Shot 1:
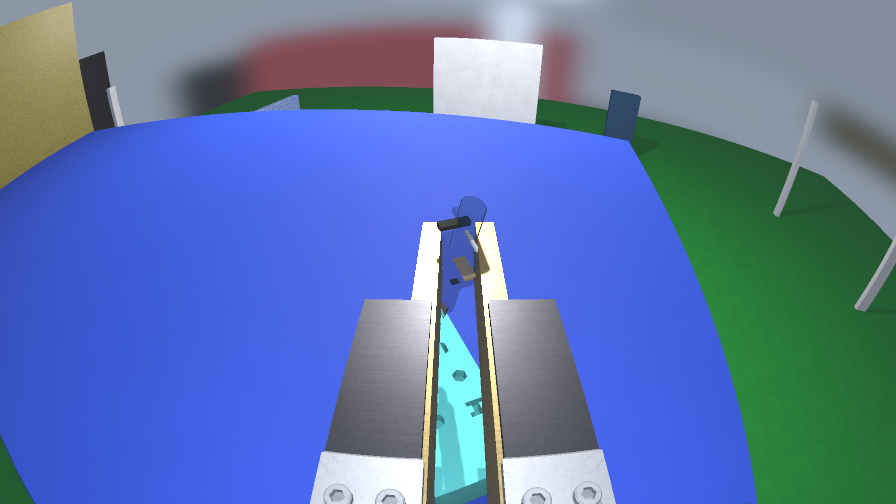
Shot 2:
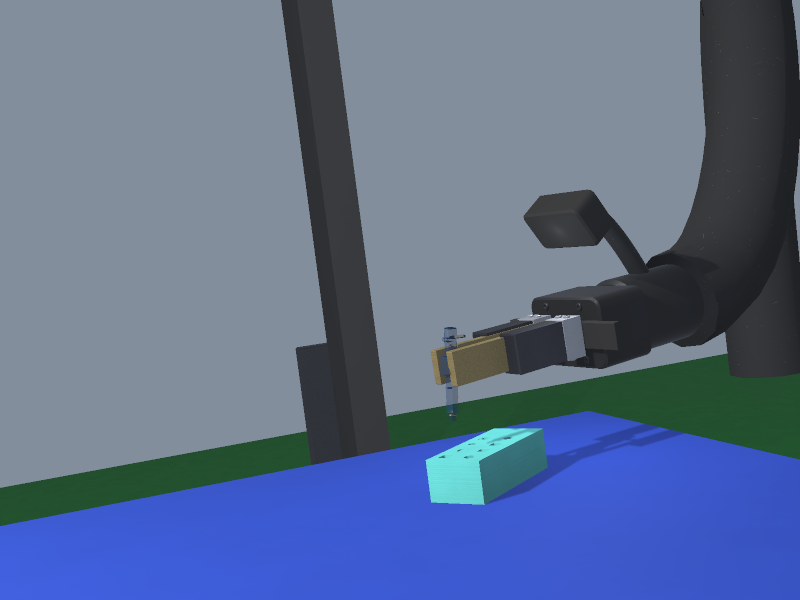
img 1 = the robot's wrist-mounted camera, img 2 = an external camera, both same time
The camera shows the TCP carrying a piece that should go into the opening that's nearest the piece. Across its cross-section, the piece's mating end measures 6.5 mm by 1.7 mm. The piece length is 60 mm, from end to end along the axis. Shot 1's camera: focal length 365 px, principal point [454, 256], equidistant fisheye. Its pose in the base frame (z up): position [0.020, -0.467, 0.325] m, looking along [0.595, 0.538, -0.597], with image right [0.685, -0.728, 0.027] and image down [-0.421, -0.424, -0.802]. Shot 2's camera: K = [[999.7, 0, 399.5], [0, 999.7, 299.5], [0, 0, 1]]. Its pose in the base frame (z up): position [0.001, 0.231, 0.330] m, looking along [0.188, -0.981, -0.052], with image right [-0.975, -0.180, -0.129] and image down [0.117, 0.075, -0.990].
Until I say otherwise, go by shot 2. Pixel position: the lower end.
[452, 421]
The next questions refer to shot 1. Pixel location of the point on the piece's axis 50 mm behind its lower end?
[466, 229]
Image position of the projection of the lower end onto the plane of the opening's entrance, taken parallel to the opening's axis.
[441, 341]
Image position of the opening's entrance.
[444, 347]
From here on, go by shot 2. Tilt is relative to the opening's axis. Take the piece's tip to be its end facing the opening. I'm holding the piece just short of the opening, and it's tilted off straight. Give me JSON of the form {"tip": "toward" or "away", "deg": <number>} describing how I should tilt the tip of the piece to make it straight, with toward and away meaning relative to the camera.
{"tip": "away", "deg": 15}
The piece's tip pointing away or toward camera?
toward
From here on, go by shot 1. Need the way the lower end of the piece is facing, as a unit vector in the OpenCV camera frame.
[-0.18, 0.63, 0.75]
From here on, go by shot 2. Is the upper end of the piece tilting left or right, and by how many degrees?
Right, 6 degrees
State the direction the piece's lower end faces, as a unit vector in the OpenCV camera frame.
[0.02, 0.98, -0.20]
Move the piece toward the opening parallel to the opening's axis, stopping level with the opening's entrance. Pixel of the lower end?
[456, 451]
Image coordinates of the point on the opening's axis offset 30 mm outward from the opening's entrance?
[453, 403]
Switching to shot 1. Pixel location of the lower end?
[441, 312]
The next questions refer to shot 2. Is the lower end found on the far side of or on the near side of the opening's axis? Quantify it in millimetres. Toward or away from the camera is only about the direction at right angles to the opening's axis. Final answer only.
near side, 2.8 mm
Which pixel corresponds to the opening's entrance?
[459, 450]
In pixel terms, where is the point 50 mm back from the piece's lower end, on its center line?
[450, 343]
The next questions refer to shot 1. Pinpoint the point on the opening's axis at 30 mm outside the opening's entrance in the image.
[445, 299]
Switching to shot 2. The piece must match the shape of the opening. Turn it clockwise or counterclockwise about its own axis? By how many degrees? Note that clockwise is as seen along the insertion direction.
clockwise, 3°
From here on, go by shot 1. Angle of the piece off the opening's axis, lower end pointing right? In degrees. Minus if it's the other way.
-9
